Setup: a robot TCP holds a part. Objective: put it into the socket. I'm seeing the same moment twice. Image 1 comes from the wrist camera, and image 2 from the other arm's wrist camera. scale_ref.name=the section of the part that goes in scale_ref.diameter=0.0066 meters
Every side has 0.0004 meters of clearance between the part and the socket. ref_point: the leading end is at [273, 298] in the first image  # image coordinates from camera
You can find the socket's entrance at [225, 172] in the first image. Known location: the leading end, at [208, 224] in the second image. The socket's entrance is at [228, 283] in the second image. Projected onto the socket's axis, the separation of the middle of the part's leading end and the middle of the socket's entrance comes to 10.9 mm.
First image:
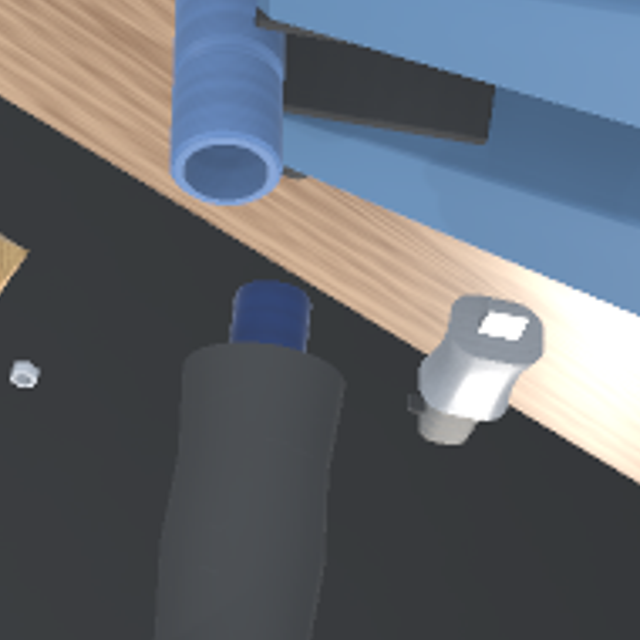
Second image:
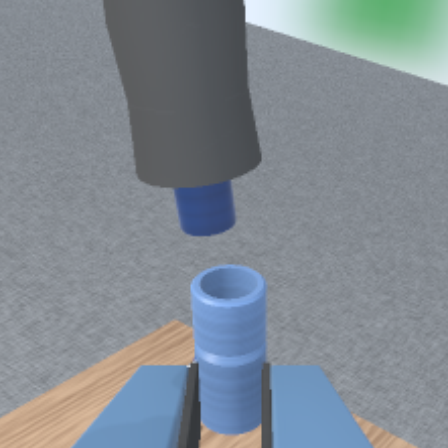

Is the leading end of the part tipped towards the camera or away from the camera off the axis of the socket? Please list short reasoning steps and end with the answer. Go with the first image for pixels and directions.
Leading end at [273, 298]
20 mm back along its center line: [246, 520]
If it were straight, that would be at [270, 513]
The difference has a component of 10.5 px away from the camera
At about 4.77 px/mm, that's 10.5 / 4.77 = 2.2 mm
Its back end leans asin(2.2 / 20) = 6° that way, so its leading end points towards the camera
Final answer: Towards
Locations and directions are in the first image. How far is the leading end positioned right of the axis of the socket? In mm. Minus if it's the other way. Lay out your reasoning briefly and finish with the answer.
Leading end at [273, 298], socket at [225, 172]
Gap along the axis ≈ 10.9 mm
Pushed straight in, it lands at [275, 188]
Its miss has a component of 49.8 px right
Scale that way ≈ 11.37 px/mm
Offset = 49.8 / 11.37 = 4.4 mm
Final answer: 4.4
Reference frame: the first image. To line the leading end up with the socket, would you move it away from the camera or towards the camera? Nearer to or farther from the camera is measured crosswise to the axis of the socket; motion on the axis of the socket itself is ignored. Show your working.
The first image: leading end at [273, 298], socket at [225, 172]
The second image: leading end at [208, 224], socket at [228, 283]
Let g be the gap along the axis, d the offset away from the first image's camera, and s the offset to the right in the first image
s ≈ 4.4 mm
In the first image it looks 9.8 mm out along the axis: 0.8 g + 0.6 d - 0.01 s = 9.8
In the second image it looks -2.1 mm across the axis (right is positive): -1.0 d - 0.03 s = -2.1
Solving: g = 10.8 mm, d = 2.0 mm
Final answer: Towards
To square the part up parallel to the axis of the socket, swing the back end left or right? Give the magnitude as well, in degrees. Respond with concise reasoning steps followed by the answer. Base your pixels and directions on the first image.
Leading end at [273, 298]
20 mm back along its center line: [246, 520]
If it were straight, that would be at [270, 513]
The difference has a component of 23.2 px left
At about 11.9 px/mm, that's 23.2 / 11.9 = 1.9 mm
Its back end leans asin(1.9 / 20) = 5° that way, so its leading end points right
Final answer: Right, 5 deg
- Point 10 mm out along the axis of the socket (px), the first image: [223, 274]
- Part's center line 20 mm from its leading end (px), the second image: [180, 44]
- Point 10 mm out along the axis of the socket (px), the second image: [226, 213]
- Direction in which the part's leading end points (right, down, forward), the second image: [0.11, 0.84, 0.54]
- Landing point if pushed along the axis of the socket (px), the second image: [212, 302]
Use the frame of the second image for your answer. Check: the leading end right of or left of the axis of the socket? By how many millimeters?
Left, 2.2 mm
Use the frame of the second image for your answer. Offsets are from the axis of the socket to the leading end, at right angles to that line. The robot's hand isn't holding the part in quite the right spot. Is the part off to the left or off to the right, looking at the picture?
It's off to the left.
